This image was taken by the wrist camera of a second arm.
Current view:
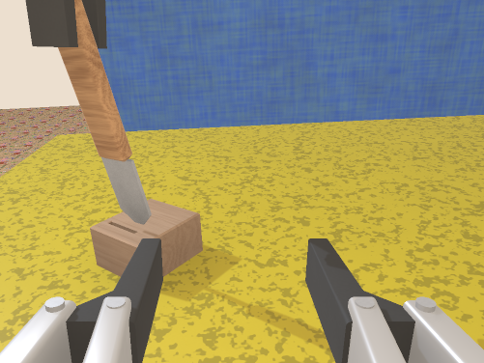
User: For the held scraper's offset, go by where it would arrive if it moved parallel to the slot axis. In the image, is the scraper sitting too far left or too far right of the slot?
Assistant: Right
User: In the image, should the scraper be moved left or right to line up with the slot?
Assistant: Left
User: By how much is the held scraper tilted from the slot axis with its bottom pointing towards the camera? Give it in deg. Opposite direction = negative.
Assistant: -7
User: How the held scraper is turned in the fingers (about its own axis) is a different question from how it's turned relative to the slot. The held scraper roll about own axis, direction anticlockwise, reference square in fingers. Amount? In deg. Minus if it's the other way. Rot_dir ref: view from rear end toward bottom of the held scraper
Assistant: -21
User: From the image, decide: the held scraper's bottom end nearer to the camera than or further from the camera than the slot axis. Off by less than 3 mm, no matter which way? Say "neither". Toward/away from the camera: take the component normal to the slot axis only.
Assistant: Nearer
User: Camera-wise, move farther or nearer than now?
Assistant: Farther
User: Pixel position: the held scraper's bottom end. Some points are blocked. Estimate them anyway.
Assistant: [139, 223]
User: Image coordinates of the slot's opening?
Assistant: [122, 226]
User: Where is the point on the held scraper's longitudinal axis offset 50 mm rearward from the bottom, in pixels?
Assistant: [111, 143]
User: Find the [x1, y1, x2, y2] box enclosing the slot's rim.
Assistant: [108, 221, 138, 233]
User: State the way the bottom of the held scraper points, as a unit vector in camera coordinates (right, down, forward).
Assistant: [0.18, 0.82, 0.54]
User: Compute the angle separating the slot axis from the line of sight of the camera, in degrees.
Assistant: 64°
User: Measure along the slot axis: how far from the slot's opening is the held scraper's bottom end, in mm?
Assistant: 4.9 mm
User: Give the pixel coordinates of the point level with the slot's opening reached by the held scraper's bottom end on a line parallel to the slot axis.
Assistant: [140, 230]
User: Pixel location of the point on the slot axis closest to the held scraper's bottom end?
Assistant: [121, 219]
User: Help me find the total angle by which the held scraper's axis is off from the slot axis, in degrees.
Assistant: 12°
